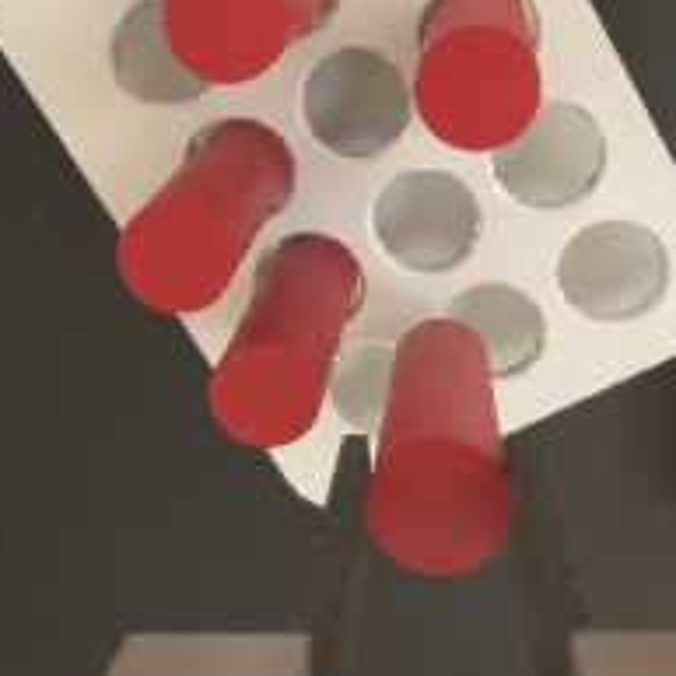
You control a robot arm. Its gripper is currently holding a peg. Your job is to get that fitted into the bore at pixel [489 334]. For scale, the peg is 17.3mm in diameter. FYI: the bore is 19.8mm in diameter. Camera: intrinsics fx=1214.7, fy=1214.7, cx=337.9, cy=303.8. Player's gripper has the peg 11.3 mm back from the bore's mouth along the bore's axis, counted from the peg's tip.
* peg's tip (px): (441, 364)
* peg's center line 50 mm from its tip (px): (439, 441)
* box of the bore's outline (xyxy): [437, 285, 541, 381]
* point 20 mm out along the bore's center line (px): (490, 377)
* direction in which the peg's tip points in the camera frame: [0.09, -0.17, 0.98]
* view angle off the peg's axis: 13°
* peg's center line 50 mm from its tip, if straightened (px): (429, 502)
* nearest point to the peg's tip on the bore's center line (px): (489, 357)
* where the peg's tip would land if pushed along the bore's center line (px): (443, 340)

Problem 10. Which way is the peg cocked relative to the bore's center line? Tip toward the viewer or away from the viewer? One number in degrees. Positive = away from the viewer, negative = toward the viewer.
+11

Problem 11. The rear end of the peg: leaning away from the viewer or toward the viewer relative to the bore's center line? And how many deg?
toward, 11°

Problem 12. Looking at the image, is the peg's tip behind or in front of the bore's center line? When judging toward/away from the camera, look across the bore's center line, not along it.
behind
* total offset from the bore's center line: 9 mm
